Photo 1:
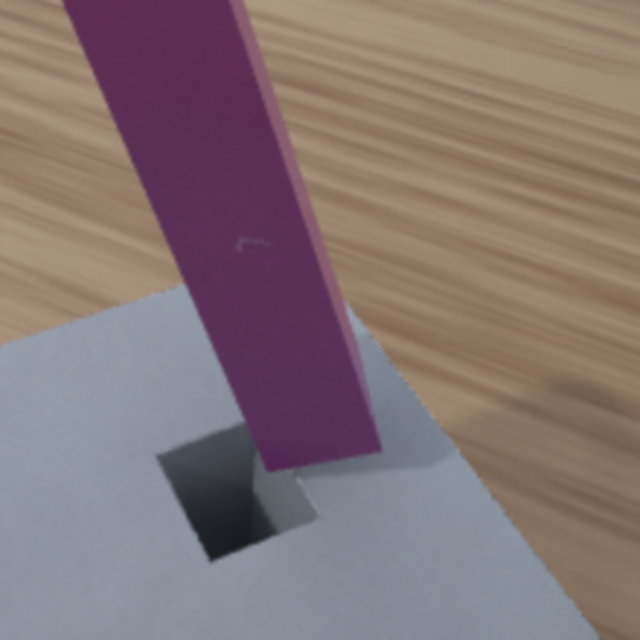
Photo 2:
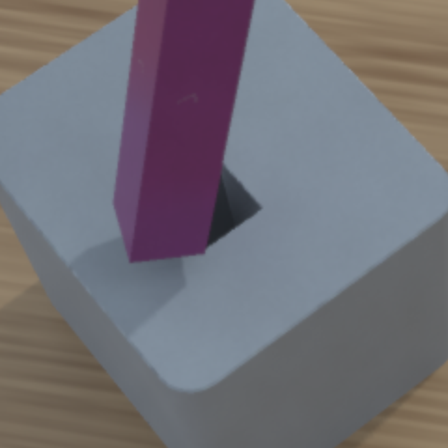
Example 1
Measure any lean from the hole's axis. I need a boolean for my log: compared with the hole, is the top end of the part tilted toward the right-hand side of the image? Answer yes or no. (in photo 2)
yes
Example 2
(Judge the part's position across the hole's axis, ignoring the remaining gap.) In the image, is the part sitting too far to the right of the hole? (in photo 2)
No
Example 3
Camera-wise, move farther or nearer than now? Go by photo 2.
Farther
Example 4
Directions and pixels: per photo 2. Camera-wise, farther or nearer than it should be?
Nearer
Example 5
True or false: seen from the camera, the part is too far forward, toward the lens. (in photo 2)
True
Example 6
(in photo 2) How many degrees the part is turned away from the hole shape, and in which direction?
22° clockwise
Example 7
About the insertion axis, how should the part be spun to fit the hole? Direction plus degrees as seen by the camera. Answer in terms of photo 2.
CCW 22°
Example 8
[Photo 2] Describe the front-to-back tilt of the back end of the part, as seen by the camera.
Leaning away from the camera
